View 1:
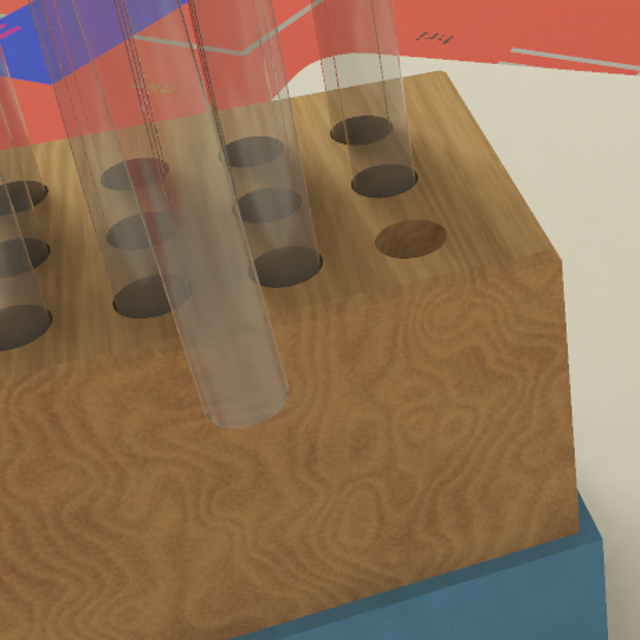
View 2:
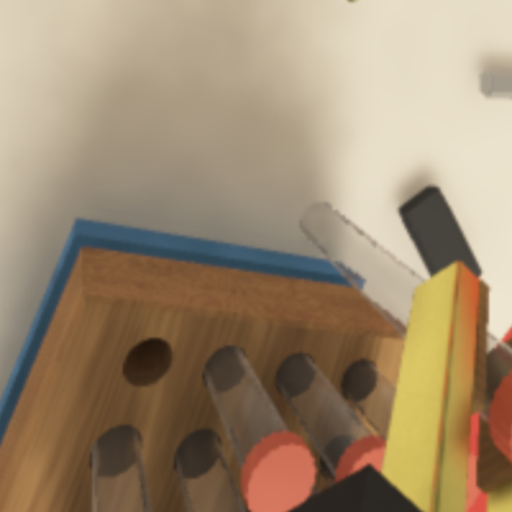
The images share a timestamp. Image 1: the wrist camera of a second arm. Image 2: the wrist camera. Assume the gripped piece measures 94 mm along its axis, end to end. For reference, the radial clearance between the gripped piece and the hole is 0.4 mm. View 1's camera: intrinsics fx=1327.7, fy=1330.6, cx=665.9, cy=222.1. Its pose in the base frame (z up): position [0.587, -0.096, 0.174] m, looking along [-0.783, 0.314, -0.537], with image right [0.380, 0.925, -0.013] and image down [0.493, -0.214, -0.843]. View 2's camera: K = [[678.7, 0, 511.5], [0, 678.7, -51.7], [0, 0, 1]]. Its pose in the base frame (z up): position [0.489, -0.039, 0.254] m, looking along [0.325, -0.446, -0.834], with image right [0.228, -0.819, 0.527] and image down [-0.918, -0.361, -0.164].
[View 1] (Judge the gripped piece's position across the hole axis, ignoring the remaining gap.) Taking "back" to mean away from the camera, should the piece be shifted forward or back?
back
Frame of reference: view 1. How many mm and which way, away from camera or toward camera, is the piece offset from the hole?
36.6 mm toward the camera.
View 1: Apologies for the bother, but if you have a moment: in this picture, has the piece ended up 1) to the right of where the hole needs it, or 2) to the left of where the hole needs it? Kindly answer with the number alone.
2
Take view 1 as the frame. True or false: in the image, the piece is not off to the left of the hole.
False
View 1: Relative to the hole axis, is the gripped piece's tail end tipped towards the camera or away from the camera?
Away
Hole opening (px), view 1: (411, 238)
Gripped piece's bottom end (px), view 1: (248, 405)
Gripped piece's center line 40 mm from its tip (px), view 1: (140, 46)
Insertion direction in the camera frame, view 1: [0.01, 0.84, 0.54]
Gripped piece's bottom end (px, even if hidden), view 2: (317, 219)
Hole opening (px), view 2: (148, 362)
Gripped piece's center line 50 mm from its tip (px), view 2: (402, 296)
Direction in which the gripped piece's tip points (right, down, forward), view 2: [-0.54, 0.06, 0.84]
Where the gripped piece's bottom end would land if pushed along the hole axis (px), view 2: (309, 214)
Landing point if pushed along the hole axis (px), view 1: (259, 451)
